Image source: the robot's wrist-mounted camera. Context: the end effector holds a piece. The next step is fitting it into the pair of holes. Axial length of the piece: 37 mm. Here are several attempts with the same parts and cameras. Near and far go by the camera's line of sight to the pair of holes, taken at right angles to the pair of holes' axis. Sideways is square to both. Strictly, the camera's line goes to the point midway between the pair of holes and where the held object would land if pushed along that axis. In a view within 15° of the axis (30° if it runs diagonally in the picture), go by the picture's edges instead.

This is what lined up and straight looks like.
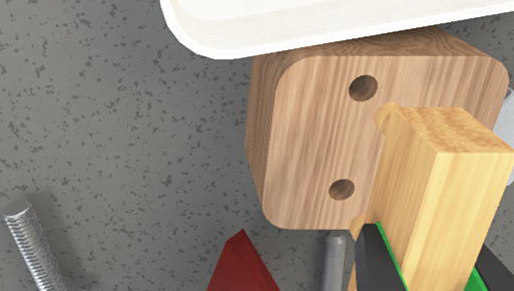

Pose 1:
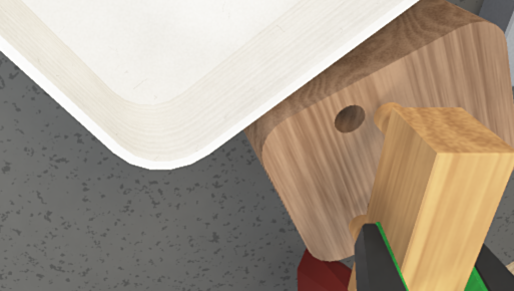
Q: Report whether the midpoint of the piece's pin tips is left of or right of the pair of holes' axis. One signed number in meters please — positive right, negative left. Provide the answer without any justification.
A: +0.0001

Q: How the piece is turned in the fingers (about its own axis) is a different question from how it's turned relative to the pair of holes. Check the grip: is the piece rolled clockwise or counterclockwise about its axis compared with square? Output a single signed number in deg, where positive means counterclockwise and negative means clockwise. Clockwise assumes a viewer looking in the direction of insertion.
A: 0

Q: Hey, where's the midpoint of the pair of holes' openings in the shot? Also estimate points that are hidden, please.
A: [366, 164]

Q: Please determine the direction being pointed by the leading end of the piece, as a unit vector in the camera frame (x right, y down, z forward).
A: [0.00, -0.49, 0.87]

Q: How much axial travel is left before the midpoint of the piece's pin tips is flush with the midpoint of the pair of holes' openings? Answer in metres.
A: 0.0036 m

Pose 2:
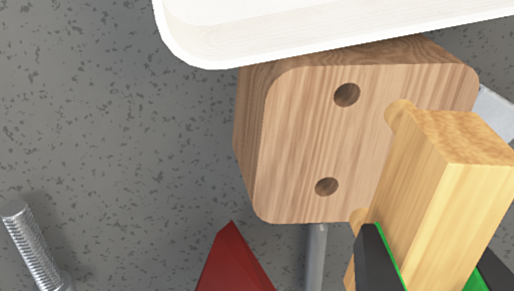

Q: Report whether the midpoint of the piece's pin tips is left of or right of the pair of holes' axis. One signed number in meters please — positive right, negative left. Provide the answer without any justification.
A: +0.0058

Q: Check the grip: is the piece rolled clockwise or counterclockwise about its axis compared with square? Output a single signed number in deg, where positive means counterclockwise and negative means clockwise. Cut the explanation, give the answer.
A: -3

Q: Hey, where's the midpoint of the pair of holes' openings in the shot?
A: [336, 143]

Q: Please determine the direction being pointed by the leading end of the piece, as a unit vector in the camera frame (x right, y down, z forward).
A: [0.02, -0.56, 0.83]

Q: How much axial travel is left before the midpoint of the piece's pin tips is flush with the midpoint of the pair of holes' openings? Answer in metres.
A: 0.0260 m

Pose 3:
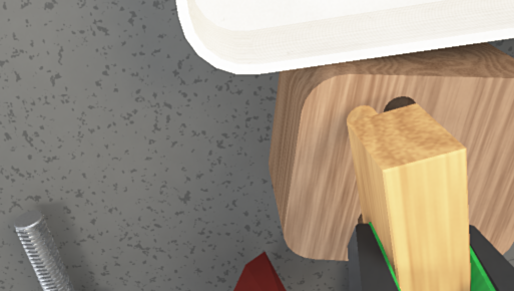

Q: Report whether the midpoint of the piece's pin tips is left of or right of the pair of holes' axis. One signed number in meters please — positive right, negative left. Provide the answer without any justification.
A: -0.0042

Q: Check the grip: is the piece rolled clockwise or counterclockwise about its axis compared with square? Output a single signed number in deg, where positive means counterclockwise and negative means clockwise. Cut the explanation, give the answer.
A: +18

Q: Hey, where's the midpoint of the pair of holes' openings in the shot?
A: [385, 168]

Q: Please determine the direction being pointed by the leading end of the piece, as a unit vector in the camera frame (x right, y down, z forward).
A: [0.00, -0.49, 0.87]

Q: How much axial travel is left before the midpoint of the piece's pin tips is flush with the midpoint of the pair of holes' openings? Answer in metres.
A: 0.0020 m

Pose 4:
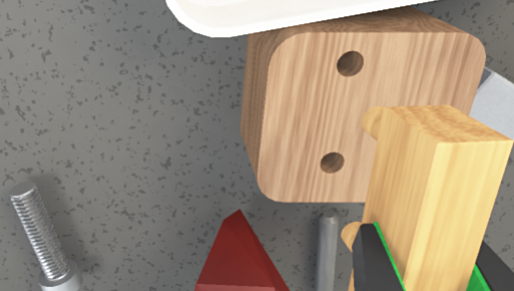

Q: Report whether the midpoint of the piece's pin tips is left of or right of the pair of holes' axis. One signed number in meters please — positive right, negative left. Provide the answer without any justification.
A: -0.0055

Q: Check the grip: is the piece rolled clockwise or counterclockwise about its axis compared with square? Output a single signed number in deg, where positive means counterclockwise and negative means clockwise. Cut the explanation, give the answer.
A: 0

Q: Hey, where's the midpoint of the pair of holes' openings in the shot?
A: [340, 115]

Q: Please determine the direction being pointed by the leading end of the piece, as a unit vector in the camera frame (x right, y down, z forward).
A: [-0.09, -0.42, 0.90]

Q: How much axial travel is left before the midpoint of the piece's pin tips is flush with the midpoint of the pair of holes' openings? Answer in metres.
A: 0.0300 m

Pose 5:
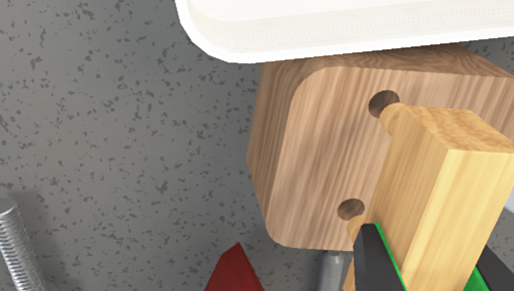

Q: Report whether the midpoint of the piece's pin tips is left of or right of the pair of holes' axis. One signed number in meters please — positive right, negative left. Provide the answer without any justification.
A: -0.0002

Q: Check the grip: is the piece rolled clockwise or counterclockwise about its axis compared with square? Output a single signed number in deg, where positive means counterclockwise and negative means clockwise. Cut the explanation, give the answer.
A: -4

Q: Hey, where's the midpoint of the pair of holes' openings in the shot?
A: [366, 160]

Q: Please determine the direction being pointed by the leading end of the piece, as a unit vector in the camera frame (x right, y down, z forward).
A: [0.01, -0.48, 0.88]

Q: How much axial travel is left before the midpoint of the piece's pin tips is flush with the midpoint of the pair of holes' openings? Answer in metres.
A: 0.0071 m

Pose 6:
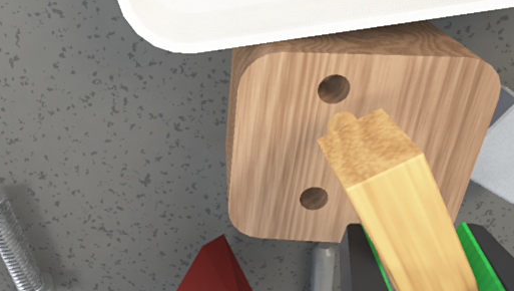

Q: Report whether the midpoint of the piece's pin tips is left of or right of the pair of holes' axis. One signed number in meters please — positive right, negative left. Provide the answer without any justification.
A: +0.0072

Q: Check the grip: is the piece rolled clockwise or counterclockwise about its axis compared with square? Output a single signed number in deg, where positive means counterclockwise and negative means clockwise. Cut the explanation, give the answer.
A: +32

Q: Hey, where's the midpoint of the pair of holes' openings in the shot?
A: [323, 147]

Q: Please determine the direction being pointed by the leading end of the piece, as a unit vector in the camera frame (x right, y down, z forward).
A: [0.00, -0.49, 0.87]

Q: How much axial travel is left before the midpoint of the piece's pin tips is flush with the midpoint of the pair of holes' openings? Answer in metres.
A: 0.0053 m

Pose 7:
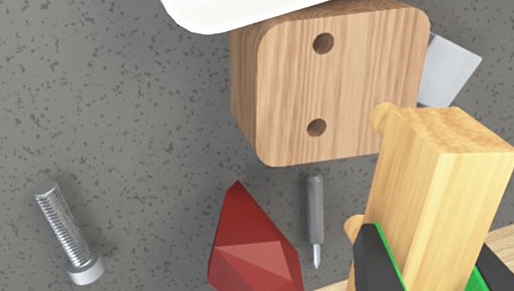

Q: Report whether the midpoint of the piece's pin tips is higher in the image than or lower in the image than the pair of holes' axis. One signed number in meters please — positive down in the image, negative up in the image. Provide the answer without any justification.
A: +0.0086

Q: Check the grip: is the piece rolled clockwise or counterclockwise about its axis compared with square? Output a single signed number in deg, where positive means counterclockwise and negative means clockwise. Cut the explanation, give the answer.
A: 0

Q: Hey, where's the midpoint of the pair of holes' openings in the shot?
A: [319, 87]

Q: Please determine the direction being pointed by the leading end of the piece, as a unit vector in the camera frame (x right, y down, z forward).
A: [-0.05, -0.49, 0.87]

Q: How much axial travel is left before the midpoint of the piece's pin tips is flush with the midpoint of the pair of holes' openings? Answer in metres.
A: 0.0621 m
